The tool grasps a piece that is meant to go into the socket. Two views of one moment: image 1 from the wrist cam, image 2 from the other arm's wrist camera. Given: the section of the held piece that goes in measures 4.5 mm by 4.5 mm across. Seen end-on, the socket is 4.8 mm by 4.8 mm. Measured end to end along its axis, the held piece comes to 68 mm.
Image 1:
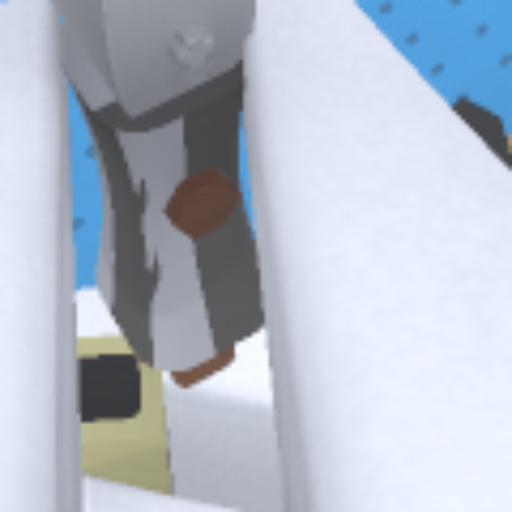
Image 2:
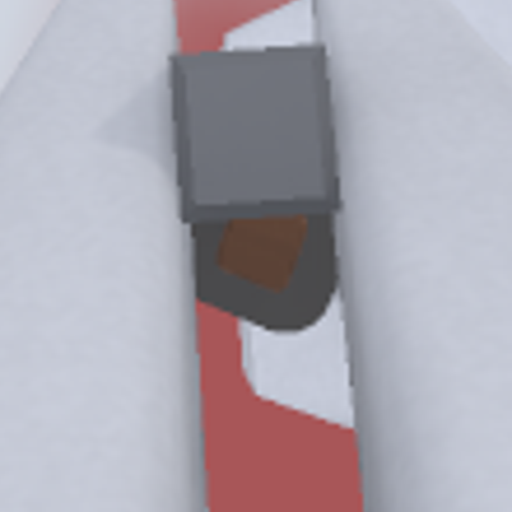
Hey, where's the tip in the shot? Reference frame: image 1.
[194, 353]

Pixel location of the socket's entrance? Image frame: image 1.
[105, 387]

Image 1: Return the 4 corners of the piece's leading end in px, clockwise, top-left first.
[154, 344], [205, 316], [234, 363], [183, 391]

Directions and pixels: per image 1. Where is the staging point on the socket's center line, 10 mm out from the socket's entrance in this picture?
[93, 290]

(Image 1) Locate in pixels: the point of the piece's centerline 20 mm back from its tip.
[166, 153]

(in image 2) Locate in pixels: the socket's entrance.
[254, 131]

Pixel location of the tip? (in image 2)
[261, 243]

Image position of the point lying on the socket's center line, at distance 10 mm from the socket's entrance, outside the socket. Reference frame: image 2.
[254, 131]

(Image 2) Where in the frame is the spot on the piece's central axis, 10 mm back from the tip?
[262, 229]

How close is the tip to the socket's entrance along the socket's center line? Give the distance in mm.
3 mm

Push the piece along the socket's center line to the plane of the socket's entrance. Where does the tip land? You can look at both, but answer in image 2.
[261, 245]

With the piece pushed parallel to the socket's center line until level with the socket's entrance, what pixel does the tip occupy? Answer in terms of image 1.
[196, 379]

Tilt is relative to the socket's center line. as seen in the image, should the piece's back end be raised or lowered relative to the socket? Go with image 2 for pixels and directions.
it should be lowered.

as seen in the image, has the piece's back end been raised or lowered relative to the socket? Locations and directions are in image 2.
it's been raised.

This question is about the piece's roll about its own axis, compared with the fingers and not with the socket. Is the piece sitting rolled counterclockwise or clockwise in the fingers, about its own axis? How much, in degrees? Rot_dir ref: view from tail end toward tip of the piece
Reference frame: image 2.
25° counterclockwise

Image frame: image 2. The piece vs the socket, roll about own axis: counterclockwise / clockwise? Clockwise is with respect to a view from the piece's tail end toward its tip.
Counterclockwise

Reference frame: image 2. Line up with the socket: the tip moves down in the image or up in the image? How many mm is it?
6 mm up
